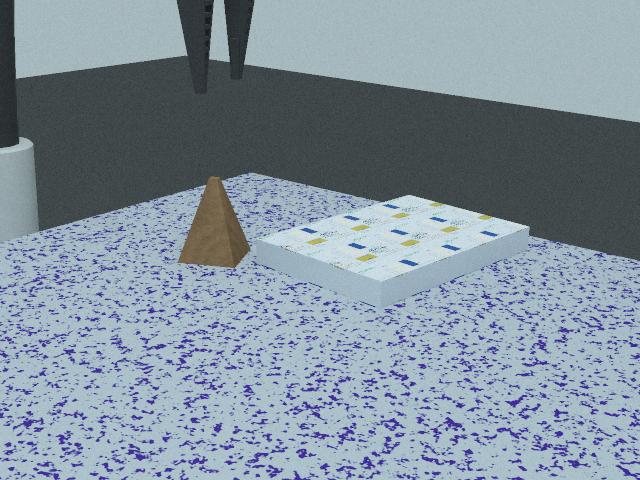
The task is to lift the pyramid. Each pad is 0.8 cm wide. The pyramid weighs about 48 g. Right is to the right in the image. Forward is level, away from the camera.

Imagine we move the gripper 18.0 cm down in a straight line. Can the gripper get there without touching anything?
No.
